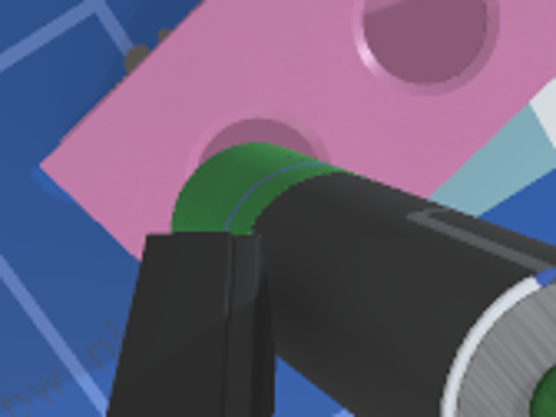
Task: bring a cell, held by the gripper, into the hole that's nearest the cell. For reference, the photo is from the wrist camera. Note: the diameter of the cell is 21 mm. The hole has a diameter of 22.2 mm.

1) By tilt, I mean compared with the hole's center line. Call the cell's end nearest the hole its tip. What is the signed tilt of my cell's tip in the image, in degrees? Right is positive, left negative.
-17°

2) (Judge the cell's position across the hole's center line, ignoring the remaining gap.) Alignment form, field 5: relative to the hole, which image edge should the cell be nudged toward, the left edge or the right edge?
Right edge

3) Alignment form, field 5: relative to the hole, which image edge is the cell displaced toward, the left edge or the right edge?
Left edge

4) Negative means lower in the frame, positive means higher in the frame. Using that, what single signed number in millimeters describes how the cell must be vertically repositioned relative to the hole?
-5.2 mm
